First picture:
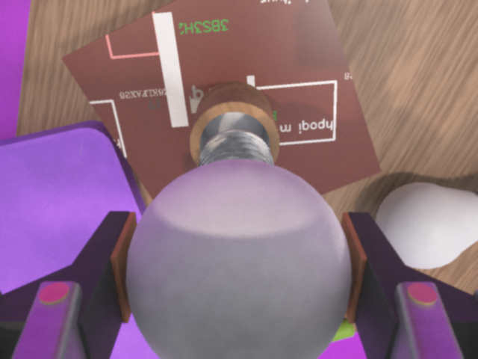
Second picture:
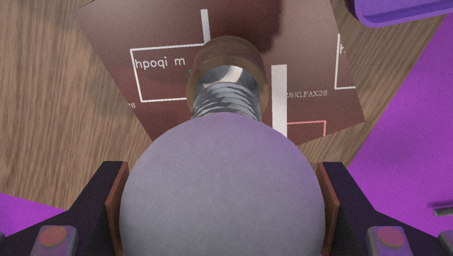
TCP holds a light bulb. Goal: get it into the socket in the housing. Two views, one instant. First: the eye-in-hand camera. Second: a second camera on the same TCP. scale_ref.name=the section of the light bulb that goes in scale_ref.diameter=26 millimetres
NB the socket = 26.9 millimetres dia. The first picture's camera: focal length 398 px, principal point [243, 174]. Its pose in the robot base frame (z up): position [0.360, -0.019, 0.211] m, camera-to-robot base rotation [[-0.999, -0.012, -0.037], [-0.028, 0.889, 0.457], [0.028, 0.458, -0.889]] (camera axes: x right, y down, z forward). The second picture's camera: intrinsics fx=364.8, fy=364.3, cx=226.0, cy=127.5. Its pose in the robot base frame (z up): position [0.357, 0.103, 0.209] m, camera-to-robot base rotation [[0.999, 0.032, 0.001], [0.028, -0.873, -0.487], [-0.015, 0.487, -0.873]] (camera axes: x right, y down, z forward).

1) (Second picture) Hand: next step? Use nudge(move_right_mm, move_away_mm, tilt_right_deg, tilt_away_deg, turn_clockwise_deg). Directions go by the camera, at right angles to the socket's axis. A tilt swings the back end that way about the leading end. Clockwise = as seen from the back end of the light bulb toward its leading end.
nudge(0.3, 0.0, 0, 0, 0)
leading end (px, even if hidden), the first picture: [236, 161]
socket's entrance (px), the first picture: [234, 145]
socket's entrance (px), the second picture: [227, 96]
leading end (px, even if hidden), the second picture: [226, 111]
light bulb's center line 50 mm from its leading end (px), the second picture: [223, 197]
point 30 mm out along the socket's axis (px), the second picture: [226, 132]
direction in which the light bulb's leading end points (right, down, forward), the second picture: [0.02, -0.49, 0.87]
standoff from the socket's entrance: 14.3 mm
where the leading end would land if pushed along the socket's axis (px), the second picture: [226, 96]
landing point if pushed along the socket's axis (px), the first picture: [235, 145]
